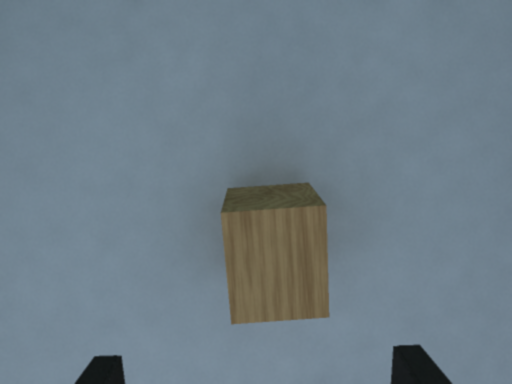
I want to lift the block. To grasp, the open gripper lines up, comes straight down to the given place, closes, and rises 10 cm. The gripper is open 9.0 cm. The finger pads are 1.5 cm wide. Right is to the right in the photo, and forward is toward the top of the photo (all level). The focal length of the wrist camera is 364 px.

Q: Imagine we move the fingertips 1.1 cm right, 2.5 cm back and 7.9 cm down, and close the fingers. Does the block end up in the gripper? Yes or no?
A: No

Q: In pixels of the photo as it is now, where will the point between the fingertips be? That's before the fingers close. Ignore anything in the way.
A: (274, 310)

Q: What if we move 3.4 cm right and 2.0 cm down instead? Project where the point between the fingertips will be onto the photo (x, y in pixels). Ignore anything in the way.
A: (344, 333)

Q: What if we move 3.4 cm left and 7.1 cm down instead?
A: (190, 275)

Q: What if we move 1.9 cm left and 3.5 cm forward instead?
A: (199, 273)

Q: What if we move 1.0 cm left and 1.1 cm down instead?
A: (229, 349)

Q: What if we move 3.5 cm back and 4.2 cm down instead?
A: (256, 372)

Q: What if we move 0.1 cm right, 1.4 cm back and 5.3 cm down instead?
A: (257, 319)

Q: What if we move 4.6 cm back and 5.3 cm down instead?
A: (256, 375)

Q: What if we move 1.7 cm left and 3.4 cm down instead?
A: (217, 313)
